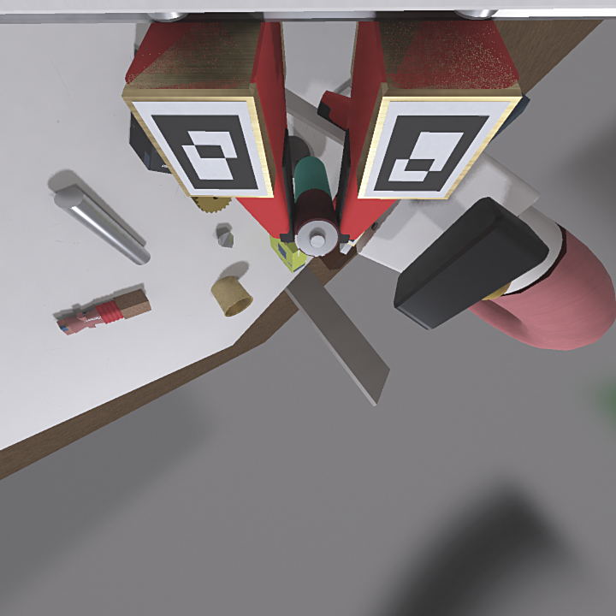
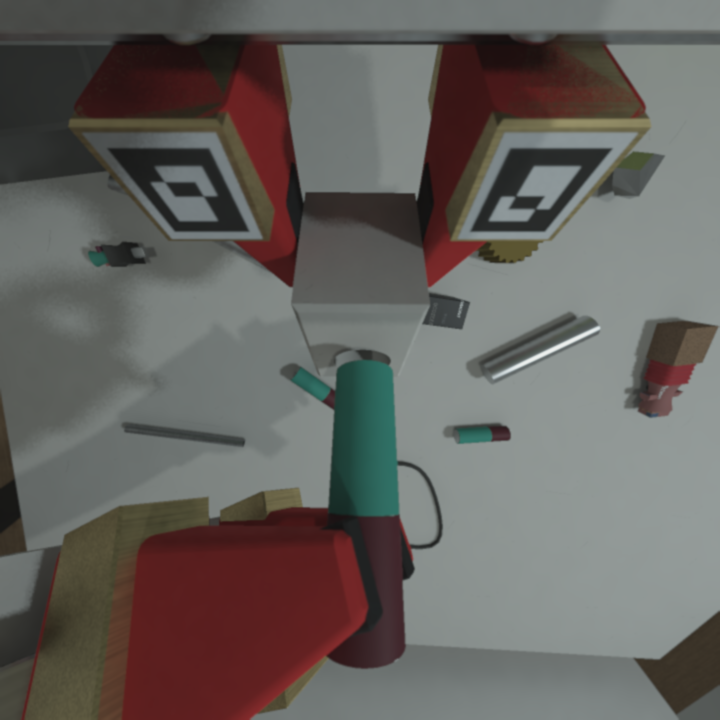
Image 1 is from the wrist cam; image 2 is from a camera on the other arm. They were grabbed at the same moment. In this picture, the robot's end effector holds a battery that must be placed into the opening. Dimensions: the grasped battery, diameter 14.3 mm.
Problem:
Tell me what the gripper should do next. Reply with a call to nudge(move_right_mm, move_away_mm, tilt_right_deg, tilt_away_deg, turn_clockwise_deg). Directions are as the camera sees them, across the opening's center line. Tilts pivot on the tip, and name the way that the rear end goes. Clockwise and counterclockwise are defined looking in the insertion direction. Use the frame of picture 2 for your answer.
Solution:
nudge(-0.6, 9.2, 1, 3, 0)
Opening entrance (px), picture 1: (292, 157)
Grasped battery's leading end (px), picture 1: (310, 174)
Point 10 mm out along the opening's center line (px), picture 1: (291, 166)
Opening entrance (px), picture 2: (362, 362)
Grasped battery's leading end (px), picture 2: (364, 371)
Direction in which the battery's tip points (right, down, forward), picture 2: [0.02, -0.89, 0.45]
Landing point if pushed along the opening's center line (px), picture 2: (364, 348)
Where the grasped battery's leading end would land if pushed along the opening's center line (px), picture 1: (310, 168)

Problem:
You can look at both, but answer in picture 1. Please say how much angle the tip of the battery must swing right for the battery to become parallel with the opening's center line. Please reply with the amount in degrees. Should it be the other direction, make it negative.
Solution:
+3

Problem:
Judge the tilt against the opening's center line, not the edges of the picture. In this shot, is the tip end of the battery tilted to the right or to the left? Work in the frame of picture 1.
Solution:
It's tilted to the left.
